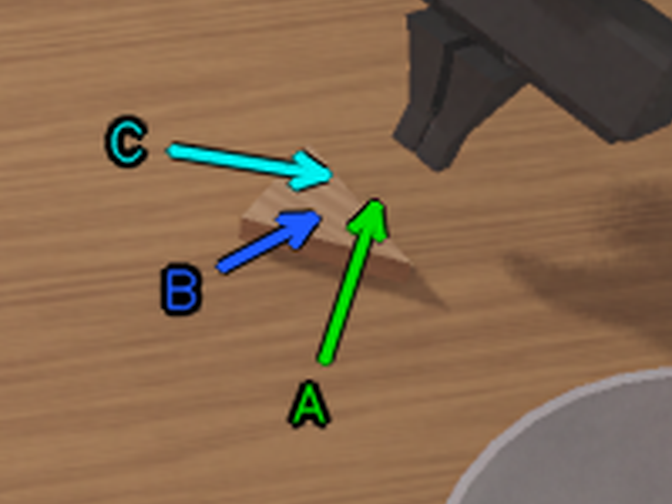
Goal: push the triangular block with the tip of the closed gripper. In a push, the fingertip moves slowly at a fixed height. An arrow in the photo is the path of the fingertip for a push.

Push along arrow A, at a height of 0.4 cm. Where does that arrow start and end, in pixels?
From (324, 359) to (375, 206)

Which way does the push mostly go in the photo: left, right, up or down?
up

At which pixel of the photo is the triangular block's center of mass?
(318, 217)

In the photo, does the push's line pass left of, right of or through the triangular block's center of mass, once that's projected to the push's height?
Right of it

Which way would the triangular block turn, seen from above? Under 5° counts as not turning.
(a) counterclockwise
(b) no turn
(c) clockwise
a
